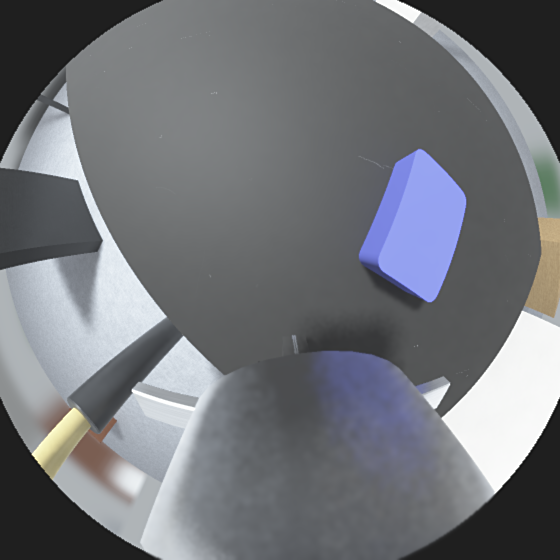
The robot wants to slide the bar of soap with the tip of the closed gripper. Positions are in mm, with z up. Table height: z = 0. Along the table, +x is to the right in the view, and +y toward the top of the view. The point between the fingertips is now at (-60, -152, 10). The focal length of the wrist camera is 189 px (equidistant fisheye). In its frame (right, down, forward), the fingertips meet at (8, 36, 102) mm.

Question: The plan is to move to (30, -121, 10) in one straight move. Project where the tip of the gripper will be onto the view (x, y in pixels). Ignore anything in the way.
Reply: (428, 287)

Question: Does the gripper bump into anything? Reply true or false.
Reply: true

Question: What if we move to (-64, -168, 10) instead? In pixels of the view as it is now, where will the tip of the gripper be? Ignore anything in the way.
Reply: (286, 365)

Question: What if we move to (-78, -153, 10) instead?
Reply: (261, 345)

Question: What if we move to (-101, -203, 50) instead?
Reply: (220, 446)

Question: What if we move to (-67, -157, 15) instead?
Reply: (281, 356)
